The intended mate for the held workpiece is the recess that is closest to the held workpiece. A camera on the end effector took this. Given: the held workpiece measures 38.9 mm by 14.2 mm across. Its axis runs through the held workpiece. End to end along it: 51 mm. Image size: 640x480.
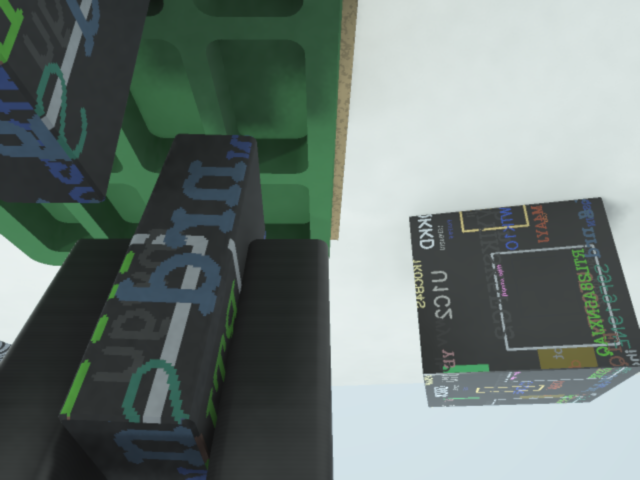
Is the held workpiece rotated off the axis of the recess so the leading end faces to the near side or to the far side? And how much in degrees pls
Far side, 17°

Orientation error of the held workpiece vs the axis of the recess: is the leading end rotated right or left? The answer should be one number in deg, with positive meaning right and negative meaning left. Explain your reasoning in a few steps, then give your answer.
Leading end at (228, 216)
30 mm back along its center line: (197, 347)
If it were straight, that would be at (214, 369)
The difference has a component of 16.5 px left
At about 6.22 px/mm, that's 16.5 / 6.22 = 2.7 mm
Its back end leans asin(2.7 / 30) = 5° that way, so its leading end points right
Answer: 5

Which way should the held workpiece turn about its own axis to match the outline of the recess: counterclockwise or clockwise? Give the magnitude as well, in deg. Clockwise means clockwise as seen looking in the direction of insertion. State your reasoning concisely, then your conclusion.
Across its leading end, its midline runs from (195, 215) to (262, 217)
Matched to the recess, that would run from (195, 215) to (262, 217)
So it's rolled about 0°
Answer: 0°

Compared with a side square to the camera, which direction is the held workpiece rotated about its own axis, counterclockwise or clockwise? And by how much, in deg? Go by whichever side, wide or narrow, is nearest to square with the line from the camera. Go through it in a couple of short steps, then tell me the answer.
Across its leading end, its midline runs from (195, 215) to (262, 217)
Square to the camera, that would run from (195, 208) to (261, 224)
So it's rolled about 16° counterclockwise
Answer: Counterclockwise, 16°
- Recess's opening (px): (264, 118)
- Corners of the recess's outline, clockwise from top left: (202, 39), (304, 39), (308, 173), (236, 173)
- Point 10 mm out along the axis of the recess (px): (262, 155)
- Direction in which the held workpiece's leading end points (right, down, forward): [0.04, -0.71, 0.70]
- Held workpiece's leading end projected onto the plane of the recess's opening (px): (238, 116)
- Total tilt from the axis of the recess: 18°
